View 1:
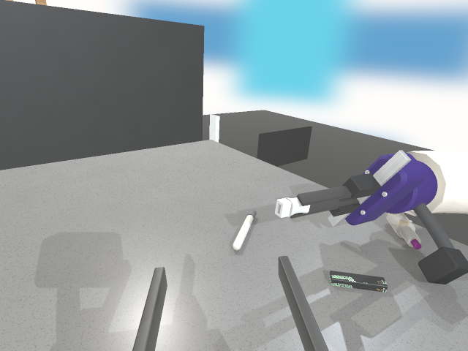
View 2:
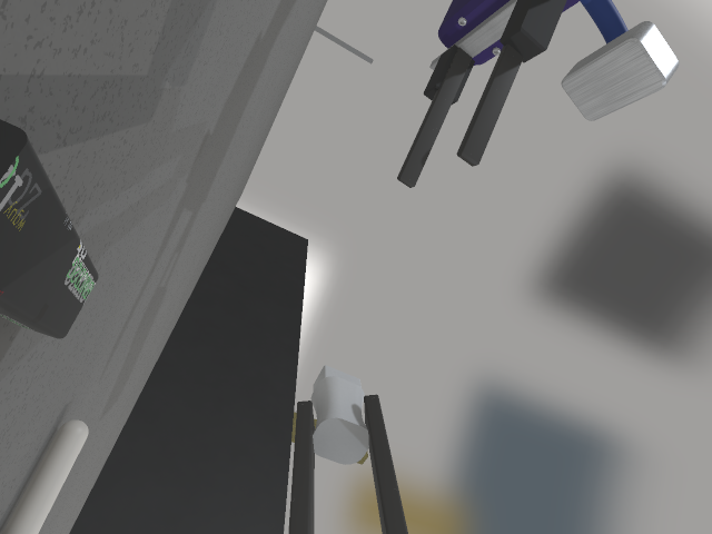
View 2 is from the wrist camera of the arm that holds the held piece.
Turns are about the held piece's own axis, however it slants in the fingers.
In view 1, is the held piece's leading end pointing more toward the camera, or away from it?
Toward

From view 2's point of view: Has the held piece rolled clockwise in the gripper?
Yes

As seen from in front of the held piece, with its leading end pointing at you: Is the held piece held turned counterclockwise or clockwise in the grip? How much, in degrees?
Counterclockwise, 30 deg

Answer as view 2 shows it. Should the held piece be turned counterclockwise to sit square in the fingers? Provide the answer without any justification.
Yes

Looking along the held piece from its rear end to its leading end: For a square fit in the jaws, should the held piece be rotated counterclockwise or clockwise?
Counterclockwise
